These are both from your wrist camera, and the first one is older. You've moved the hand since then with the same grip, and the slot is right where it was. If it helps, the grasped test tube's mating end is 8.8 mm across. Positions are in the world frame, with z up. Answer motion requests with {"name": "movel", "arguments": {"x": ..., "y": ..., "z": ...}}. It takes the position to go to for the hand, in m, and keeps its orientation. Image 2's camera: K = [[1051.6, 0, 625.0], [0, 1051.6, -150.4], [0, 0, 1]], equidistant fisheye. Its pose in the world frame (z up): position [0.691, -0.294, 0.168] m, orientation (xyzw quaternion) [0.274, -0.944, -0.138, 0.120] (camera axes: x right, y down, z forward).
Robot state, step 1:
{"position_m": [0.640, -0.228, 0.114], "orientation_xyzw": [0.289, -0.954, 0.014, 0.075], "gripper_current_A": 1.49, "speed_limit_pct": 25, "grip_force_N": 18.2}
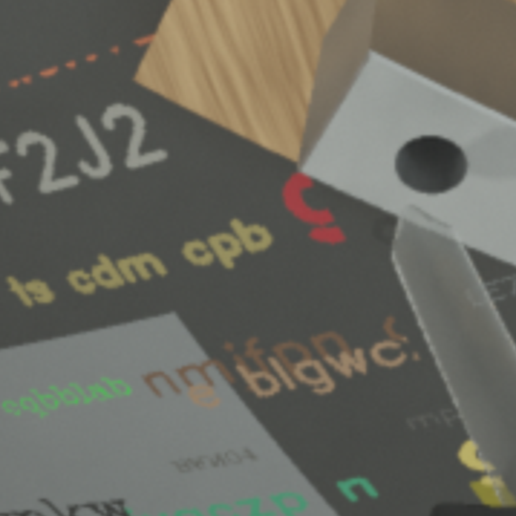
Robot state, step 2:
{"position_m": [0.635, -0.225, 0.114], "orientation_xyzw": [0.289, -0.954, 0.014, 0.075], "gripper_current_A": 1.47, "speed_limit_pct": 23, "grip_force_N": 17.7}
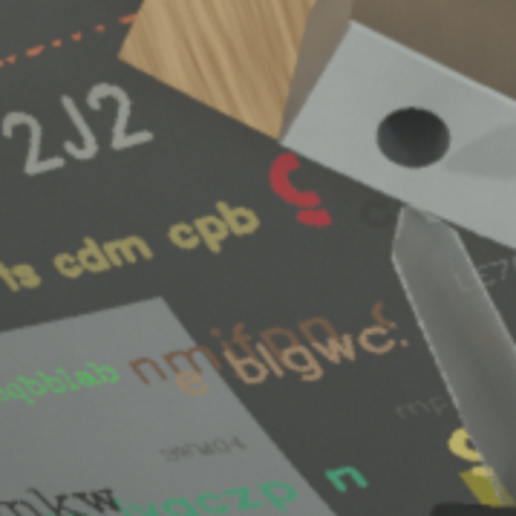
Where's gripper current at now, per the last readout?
1.47 A

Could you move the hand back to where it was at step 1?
{"name": "movel", "arguments": {"x": 0.640, "y": -0.228, "z": 0.114}}
